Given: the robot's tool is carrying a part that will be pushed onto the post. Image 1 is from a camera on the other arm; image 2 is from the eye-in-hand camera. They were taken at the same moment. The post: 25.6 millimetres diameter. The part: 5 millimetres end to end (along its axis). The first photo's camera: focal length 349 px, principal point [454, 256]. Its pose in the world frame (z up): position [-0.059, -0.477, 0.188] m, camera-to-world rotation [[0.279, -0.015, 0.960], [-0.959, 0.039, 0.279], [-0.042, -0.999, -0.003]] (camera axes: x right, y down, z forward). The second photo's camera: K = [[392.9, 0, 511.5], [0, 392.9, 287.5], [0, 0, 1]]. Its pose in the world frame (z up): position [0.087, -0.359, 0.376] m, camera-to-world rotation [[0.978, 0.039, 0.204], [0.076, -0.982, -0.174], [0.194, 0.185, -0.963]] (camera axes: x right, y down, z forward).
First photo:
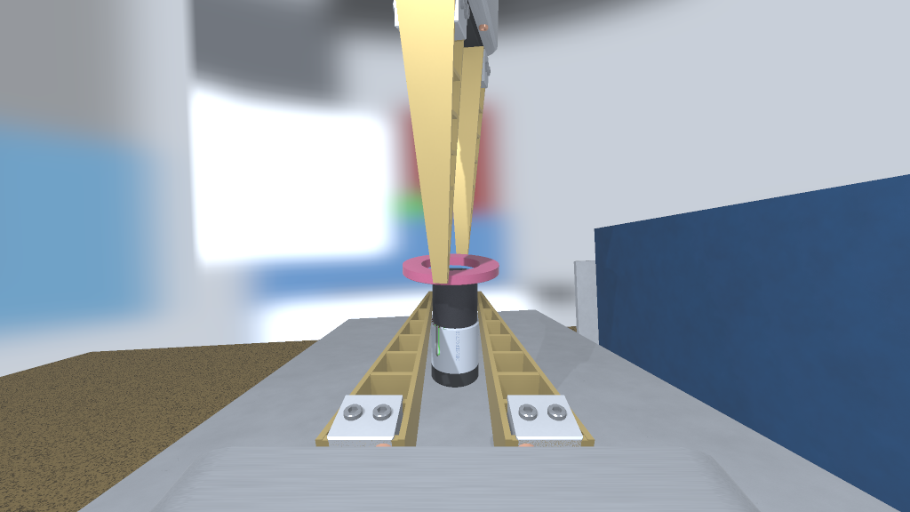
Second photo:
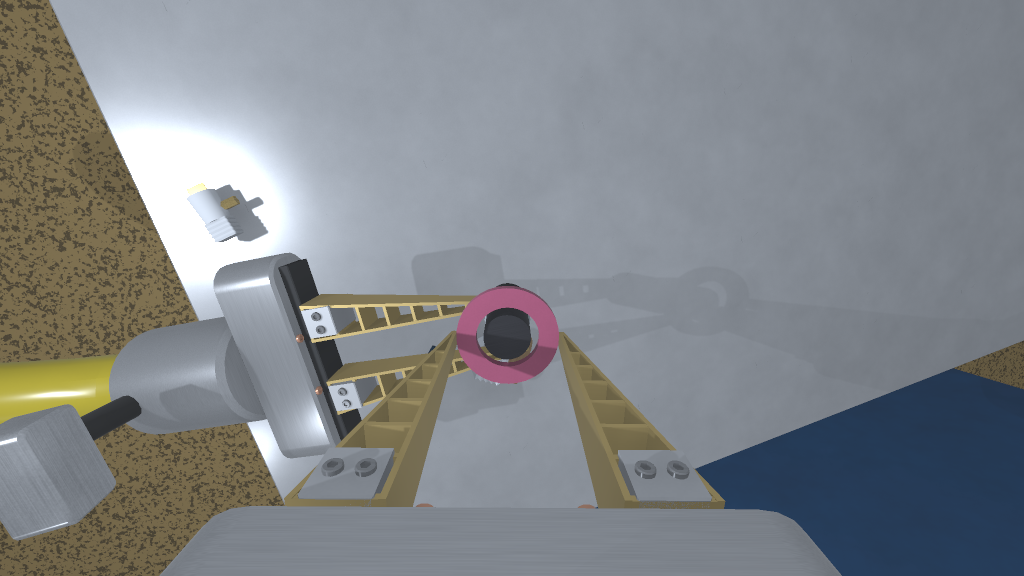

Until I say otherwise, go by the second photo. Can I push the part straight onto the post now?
Yes. It's lined up and straight, so slide it straight on.
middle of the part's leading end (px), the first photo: [450, 271]
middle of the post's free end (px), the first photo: [454, 273]
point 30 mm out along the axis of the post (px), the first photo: [454, 219]
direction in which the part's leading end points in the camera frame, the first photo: [0.00, 0.98, 0.20]
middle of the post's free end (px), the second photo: [507, 337]
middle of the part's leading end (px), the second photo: [507, 334]
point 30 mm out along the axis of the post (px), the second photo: [506, 363]
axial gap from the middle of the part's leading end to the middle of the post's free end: 0.6 mm
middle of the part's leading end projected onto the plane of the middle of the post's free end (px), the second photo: [507, 333]
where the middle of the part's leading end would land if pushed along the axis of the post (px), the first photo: [450, 272]

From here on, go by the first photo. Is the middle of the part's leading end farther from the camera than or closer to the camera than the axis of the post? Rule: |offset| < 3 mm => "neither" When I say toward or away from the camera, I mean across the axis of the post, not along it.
neither

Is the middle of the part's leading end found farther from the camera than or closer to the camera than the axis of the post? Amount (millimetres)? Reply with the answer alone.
farther, 0.8 mm
